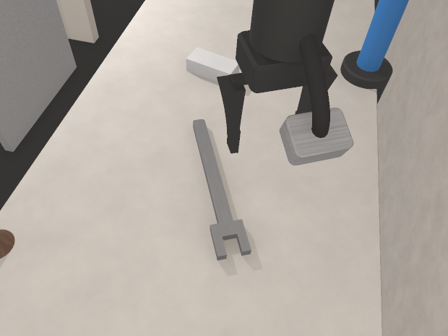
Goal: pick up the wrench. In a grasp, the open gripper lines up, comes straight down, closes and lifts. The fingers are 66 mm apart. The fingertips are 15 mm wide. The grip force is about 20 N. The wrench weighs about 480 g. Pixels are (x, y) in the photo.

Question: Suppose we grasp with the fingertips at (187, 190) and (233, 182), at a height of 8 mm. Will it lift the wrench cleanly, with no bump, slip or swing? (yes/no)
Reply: yes
